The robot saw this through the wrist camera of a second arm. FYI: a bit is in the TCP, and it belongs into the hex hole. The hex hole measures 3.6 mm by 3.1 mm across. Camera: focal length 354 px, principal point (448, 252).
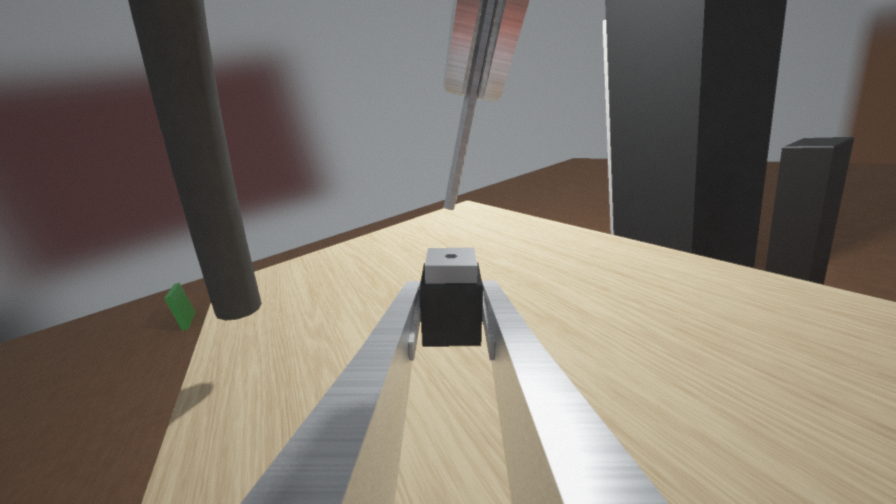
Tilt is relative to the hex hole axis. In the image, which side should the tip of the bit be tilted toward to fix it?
Right
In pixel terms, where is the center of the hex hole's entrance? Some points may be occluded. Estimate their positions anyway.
(451, 256)
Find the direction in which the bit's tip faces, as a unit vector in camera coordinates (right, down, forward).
[-0.18, 0.91, 0.37]
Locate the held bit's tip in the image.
(449, 208)
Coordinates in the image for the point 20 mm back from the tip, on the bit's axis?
(463, 133)
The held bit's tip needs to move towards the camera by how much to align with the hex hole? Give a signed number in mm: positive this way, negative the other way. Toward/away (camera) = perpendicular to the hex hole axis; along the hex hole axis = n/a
6.0
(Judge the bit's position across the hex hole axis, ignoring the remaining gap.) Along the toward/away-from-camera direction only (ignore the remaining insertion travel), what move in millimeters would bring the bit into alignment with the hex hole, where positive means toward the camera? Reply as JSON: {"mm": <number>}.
{"mm": 6.0}
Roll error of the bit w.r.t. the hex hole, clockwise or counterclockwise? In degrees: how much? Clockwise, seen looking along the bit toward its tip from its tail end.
Hard to tell from this view: probably between 7° counterclockwise and 46° counterclockwise. A closer look or another angle would help.
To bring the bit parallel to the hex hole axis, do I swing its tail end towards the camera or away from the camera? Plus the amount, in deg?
1° away
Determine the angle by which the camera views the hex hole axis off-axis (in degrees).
68
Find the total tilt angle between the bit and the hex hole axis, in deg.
11
